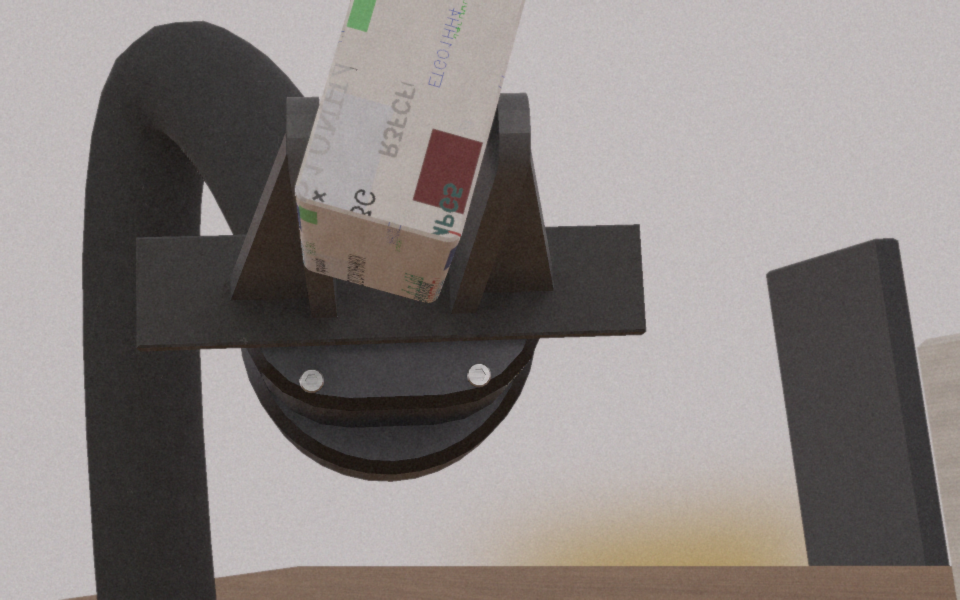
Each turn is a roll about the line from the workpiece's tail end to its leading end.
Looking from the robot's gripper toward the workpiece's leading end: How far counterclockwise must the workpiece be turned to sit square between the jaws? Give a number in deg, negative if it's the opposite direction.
-17
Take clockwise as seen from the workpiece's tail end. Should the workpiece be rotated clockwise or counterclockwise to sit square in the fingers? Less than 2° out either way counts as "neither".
Clockwise
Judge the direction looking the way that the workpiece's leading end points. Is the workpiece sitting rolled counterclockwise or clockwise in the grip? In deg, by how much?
17° counterclockwise
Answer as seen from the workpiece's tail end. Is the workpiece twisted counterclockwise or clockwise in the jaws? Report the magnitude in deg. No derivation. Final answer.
17° counterclockwise
